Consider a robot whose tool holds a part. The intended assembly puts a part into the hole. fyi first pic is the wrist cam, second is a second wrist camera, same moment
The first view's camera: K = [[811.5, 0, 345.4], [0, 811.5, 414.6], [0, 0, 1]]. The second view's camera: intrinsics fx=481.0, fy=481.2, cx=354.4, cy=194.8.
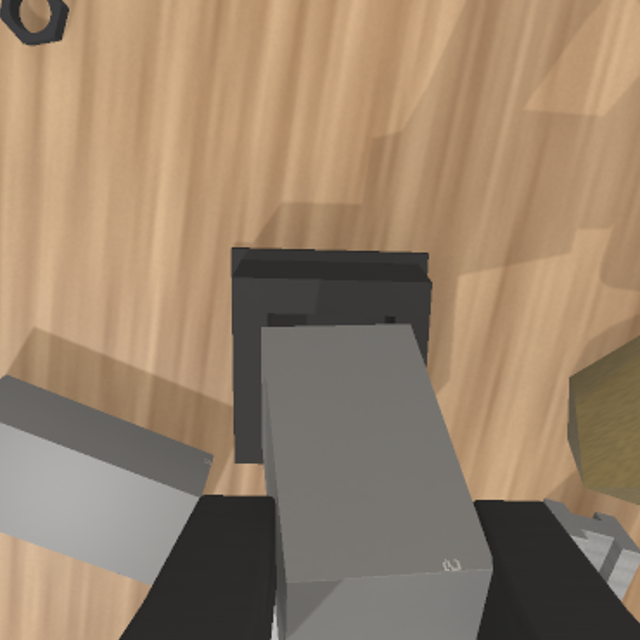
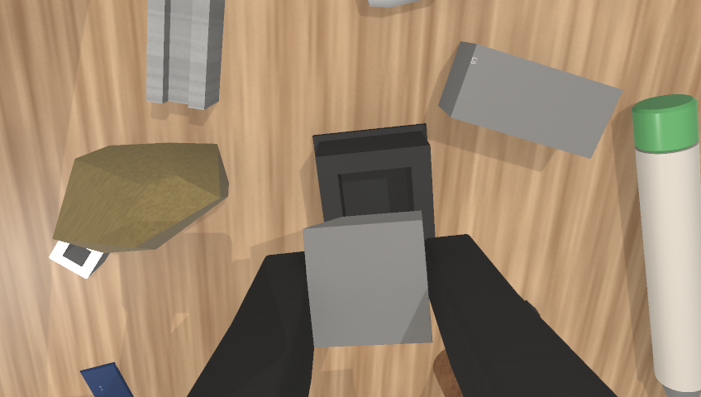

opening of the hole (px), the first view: (330, 376)
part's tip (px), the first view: (332, 384)
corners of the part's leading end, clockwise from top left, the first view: (261, 326), (410, 323), (395, 435), (261, 441)
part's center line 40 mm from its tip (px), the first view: (375, 598)
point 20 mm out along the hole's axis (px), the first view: (332, 413)
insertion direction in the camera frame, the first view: [-0.04, -0.34, 0.94]
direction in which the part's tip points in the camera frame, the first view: [-0.13, -0.64, 0.76]
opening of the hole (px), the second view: (377, 204)
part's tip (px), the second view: (384, 253)
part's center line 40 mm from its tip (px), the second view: (369, 279)
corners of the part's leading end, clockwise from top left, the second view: (342, 216), (421, 210), (428, 290), (349, 295)
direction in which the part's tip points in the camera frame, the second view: [0.13, 0.00, 0.99]
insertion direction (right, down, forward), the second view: [-0.01, -0.34, 0.94]
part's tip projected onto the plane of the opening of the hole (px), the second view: (379, 220)
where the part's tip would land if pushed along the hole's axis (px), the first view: (329, 346)
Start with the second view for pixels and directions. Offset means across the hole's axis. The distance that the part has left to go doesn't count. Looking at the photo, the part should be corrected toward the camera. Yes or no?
Yes
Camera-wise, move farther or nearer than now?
Nearer
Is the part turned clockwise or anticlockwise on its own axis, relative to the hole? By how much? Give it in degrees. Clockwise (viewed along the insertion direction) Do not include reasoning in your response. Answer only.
0 degrees
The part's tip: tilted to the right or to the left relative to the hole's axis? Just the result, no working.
right
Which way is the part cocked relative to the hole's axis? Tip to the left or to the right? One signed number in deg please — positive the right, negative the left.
+5
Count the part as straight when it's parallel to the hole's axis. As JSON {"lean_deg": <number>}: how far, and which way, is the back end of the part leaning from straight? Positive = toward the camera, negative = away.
{"lean_deg": 20}
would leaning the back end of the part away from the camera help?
yes
